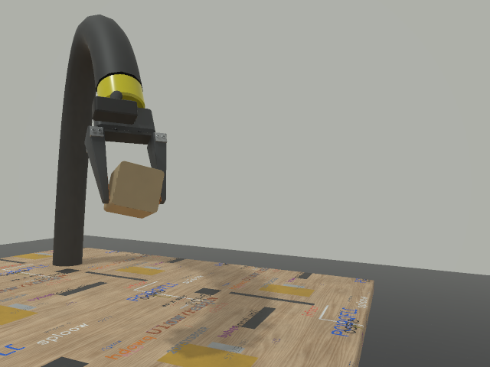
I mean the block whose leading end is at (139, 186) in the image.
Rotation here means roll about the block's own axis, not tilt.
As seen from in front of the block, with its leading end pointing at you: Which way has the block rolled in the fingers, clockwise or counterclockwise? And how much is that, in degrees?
Clockwise, 12.2 degrees
